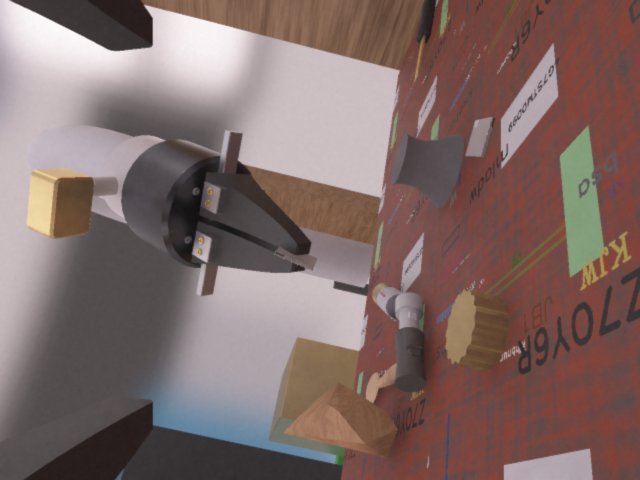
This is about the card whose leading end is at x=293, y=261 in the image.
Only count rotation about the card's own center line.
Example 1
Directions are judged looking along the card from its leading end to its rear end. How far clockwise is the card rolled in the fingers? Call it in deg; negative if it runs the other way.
+9.4
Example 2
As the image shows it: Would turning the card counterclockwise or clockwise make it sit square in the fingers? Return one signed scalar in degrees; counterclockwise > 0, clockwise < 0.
+9.4
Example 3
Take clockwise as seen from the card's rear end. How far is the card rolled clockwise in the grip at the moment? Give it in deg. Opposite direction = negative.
-9.4
